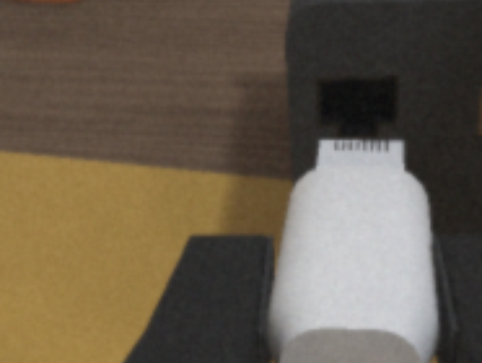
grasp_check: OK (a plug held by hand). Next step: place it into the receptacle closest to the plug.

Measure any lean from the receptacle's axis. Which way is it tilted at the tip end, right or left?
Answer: right
